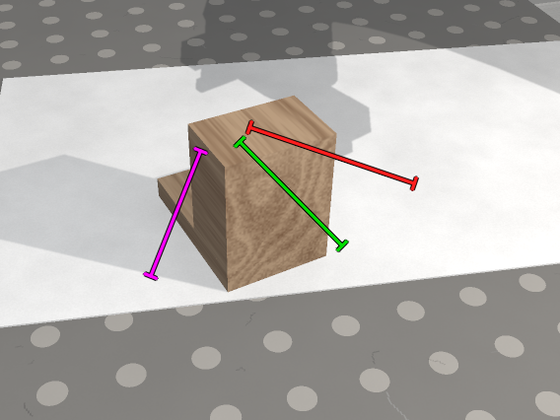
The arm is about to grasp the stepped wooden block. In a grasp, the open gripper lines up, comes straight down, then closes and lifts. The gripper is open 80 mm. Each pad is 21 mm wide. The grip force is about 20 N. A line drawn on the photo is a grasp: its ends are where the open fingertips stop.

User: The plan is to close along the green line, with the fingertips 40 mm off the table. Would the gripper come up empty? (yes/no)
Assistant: no
